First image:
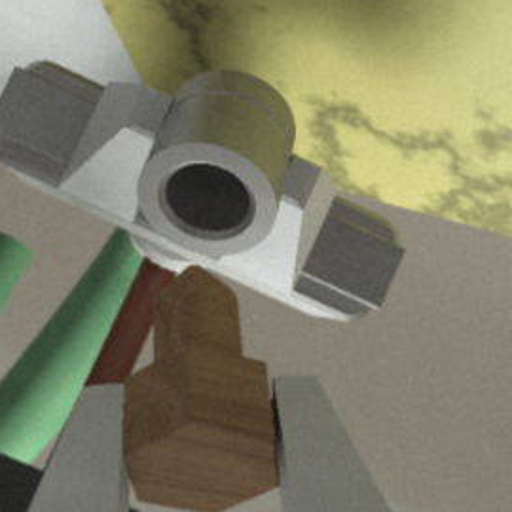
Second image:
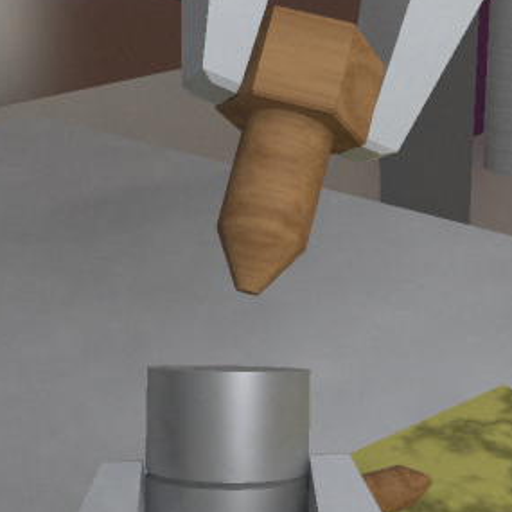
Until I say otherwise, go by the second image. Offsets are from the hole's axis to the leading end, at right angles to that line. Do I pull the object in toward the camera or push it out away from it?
Push it out away from the camera, 6 mm.
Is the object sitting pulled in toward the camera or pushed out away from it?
Pulled in toward the camera, 6 mm.
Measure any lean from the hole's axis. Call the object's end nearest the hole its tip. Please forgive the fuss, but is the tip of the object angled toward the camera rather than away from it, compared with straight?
Yes
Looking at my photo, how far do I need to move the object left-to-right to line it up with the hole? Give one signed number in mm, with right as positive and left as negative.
-3 mm
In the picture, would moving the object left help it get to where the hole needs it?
Yes
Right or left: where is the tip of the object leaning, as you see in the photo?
left
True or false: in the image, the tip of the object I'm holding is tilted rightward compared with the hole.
False
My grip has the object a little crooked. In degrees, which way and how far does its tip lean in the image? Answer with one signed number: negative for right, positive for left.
14°
